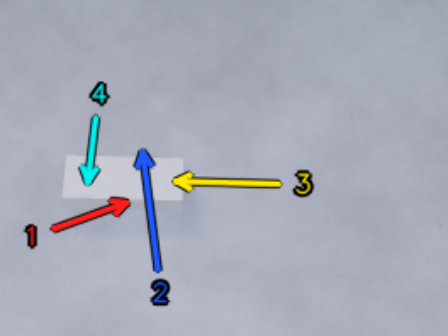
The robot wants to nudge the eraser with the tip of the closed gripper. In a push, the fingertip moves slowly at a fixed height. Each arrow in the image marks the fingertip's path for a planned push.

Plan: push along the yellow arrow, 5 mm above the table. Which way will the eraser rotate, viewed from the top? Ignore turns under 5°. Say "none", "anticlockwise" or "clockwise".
none
